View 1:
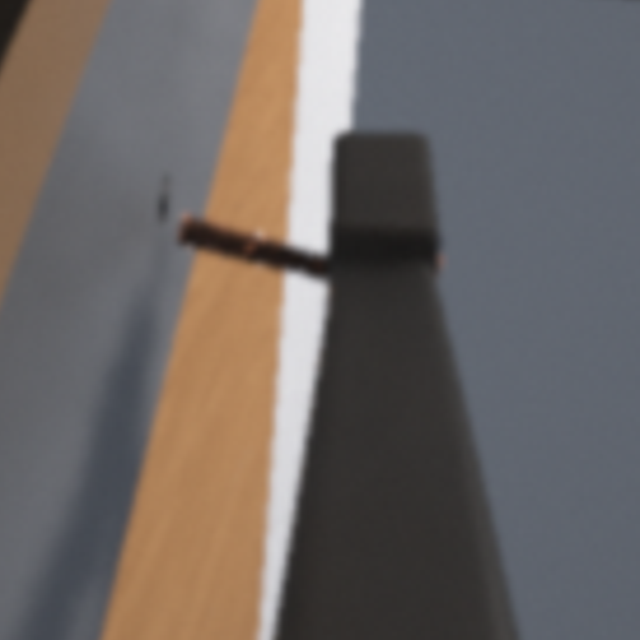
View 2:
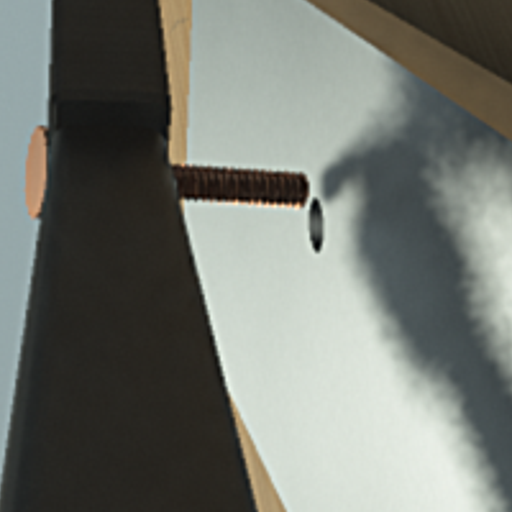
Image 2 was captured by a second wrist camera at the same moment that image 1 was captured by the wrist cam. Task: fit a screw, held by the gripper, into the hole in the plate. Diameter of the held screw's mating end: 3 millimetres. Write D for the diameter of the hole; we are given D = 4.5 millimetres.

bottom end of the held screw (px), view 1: [181, 229]
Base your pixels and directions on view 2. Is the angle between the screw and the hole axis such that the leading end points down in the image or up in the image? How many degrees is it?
down, 4 degrees
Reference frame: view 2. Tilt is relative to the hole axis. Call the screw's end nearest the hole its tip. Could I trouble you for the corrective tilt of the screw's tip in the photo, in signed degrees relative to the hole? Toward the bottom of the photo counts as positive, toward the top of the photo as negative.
-4°
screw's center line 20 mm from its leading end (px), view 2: [60, 173]
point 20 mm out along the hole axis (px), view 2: [69, 226]
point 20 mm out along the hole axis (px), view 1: [401, 224]
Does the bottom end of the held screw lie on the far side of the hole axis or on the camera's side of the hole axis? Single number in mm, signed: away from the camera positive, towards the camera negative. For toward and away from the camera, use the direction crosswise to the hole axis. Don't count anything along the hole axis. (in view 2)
-1.4
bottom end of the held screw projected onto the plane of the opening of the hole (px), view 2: [319, 190]
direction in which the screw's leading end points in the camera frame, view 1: [-0.96, -0.25, 0.13]
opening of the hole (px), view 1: [164, 200]
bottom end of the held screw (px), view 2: [302, 190]
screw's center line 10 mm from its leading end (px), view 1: [294, 259]
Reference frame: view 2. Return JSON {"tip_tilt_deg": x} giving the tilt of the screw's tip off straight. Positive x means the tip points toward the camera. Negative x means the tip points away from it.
{"tip_tilt_deg": -8}
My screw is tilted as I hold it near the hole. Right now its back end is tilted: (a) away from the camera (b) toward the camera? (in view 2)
b
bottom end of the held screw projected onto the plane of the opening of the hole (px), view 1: [166, 227]
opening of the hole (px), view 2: [316, 225]
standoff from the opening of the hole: 1.4 mm
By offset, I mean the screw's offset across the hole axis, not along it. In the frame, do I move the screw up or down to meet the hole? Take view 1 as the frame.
up
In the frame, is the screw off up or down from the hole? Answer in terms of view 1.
down
